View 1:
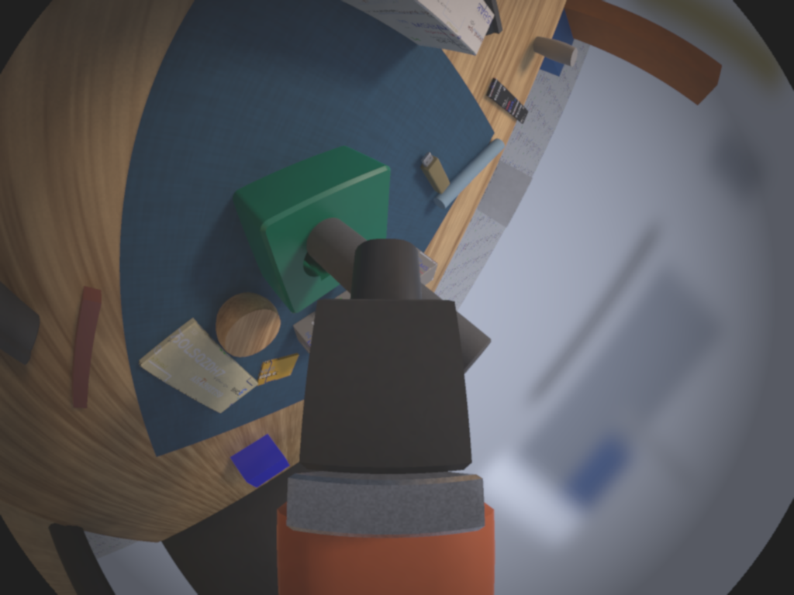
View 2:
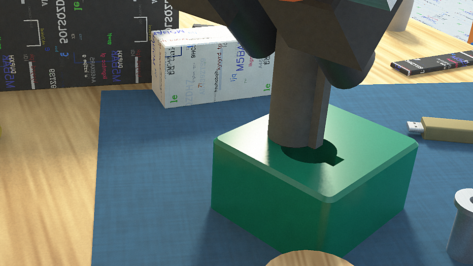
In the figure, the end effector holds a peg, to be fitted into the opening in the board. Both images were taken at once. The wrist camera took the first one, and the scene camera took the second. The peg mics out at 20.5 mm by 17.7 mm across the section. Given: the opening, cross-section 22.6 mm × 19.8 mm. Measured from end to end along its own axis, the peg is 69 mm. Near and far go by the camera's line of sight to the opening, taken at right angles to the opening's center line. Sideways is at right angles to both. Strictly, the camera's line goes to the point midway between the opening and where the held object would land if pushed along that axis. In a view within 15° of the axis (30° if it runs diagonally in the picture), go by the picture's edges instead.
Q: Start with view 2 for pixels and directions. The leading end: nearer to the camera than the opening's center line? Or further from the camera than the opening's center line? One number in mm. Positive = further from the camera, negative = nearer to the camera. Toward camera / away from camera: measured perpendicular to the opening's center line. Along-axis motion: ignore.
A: 6.9

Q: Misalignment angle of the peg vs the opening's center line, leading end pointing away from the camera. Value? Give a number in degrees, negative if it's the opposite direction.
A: 0

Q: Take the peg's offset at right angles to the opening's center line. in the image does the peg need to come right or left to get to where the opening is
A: right

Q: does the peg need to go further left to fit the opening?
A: no

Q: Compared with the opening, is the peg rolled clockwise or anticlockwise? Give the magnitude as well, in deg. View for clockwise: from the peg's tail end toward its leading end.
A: Anticlockwise, 3°

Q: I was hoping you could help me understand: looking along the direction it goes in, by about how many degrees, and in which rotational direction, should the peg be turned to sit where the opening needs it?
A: 3° clockwise
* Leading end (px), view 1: x=325, y=237
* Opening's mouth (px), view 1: x=323, y=256
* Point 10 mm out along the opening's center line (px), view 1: x=338, y=270
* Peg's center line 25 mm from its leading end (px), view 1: x=368, y=274
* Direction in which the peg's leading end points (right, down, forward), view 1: [-0.70, -0.60, 0.39]
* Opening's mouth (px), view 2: x=308, y=148
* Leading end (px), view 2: x=291, y=136
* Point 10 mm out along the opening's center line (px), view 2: x=312, y=123
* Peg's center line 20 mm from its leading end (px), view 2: x=297, y=85
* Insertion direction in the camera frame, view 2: [-0.06, 0.88, 0.48]
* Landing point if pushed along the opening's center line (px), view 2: x=291, y=136
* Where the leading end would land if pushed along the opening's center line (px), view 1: x=324, y=237
